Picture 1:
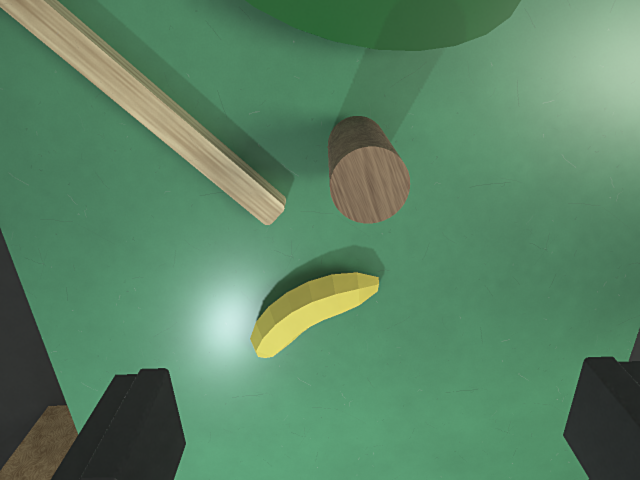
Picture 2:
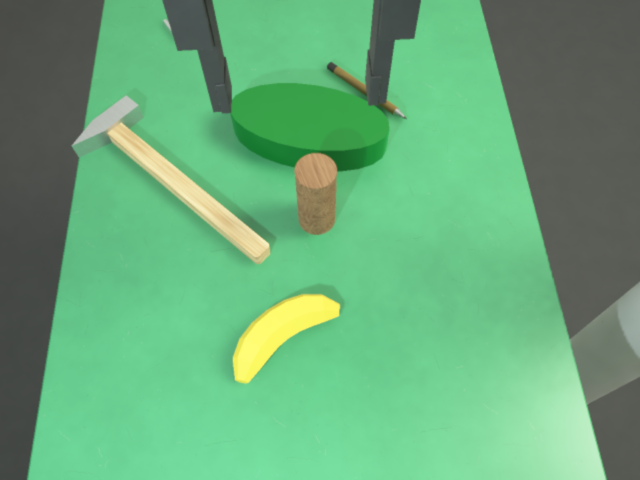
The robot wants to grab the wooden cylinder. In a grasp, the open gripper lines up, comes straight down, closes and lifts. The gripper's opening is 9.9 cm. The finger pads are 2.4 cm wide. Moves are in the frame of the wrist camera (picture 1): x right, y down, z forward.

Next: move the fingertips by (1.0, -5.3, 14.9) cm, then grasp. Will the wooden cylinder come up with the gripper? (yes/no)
no
